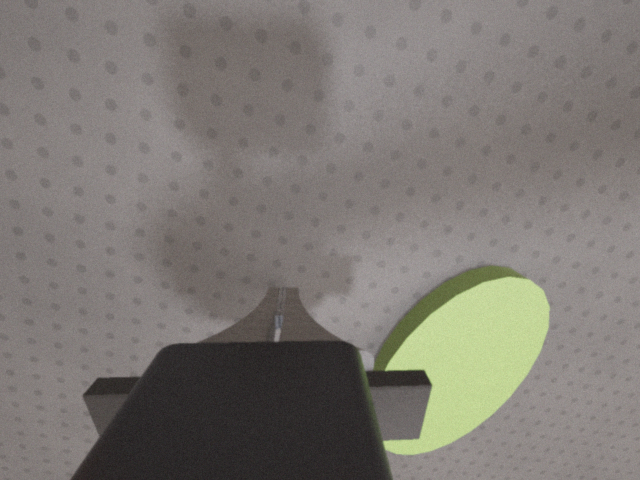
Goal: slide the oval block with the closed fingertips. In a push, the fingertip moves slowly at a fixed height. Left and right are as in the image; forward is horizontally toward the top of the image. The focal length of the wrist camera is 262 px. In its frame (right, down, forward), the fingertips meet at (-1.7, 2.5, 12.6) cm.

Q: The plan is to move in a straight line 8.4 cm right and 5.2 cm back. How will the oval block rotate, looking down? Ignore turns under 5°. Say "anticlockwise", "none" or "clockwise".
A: none
